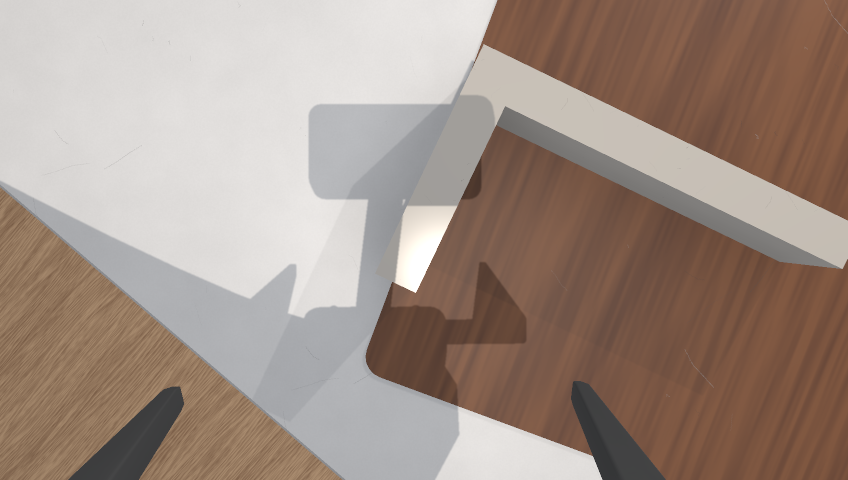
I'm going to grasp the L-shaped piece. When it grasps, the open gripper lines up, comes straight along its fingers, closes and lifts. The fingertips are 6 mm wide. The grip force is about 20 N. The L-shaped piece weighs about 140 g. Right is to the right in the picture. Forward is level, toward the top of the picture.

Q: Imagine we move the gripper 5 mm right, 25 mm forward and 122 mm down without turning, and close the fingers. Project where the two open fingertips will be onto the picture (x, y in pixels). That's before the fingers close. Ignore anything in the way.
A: (324, 245) and (503, 243)

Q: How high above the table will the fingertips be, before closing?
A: 8 mm

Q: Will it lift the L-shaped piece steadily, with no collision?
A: No.
